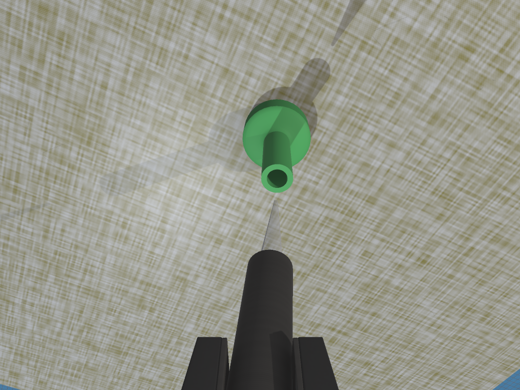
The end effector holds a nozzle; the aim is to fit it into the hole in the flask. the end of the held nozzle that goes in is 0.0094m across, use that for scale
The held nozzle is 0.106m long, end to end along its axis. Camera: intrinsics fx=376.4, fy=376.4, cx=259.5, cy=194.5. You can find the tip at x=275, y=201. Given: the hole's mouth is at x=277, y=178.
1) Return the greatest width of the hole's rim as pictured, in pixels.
21 px

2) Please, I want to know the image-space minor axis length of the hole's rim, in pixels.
18 px

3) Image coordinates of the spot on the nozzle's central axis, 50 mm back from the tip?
x=270, y=266

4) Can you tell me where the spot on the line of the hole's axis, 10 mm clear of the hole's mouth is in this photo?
x=277, y=187

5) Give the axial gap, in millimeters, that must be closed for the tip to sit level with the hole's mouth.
26.9 mm

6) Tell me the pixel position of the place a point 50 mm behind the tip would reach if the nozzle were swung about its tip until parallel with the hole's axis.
x=276, y=271

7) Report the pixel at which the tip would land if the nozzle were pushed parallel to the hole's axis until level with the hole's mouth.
x=275, y=176

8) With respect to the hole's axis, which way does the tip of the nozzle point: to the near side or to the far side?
Far side

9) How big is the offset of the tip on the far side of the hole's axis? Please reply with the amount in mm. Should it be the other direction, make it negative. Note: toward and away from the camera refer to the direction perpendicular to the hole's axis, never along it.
-1.3

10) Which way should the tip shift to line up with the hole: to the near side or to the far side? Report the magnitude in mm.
Far side, 1.3 mm

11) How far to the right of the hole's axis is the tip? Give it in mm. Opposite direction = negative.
-0.8

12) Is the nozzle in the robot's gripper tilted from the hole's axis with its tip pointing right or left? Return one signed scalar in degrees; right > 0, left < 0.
+3

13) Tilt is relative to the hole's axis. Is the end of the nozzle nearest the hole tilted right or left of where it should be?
right

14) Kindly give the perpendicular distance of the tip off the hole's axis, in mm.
1.5 mm
